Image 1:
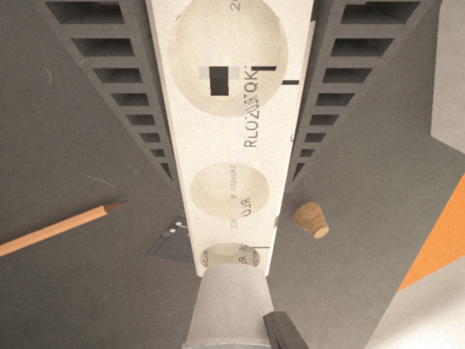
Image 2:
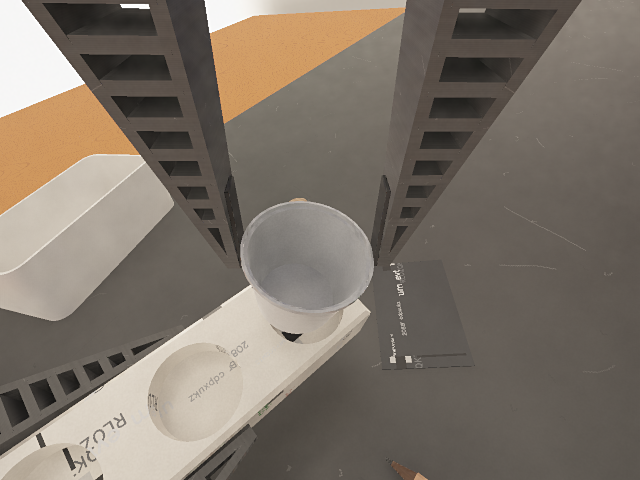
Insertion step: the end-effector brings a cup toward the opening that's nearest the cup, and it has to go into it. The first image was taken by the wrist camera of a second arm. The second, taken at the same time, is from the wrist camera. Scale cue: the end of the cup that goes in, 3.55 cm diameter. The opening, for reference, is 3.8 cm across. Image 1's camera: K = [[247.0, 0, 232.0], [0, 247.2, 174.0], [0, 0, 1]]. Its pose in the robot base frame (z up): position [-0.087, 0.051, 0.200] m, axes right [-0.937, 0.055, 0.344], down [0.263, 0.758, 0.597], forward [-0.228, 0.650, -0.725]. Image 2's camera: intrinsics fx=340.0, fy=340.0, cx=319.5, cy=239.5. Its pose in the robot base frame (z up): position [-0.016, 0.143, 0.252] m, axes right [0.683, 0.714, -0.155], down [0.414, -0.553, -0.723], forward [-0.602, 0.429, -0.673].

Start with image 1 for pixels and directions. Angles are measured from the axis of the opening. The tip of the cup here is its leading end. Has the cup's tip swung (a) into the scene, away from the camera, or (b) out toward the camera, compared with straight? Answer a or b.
b

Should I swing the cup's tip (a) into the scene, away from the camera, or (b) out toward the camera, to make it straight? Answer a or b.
a

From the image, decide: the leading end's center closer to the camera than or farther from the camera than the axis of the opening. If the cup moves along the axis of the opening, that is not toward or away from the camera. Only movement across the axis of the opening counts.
closer

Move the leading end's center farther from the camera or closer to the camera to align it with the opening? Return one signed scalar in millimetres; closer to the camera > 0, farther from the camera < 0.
-3.9
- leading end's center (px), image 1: [233, 275]
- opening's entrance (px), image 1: [230, 259]
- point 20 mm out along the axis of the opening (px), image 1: [230, 292]
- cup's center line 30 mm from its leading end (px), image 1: [234, 337]
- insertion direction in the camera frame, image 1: [0.00, -0.65, 0.76]
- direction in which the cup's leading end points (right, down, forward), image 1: [0.00, -0.74, 0.67]
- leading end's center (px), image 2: [296, 296]
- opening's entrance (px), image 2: [304, 304]
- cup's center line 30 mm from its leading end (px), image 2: [306, 259]
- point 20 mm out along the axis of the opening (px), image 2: [307, 287]
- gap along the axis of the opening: 12.3 mm
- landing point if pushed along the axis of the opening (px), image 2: [295, 306]
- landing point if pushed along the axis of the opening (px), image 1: [233, 256]

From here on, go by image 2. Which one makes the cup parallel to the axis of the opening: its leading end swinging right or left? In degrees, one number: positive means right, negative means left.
+5.1

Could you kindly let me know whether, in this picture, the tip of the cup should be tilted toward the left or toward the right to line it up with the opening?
The tip should be tilted toward the right.
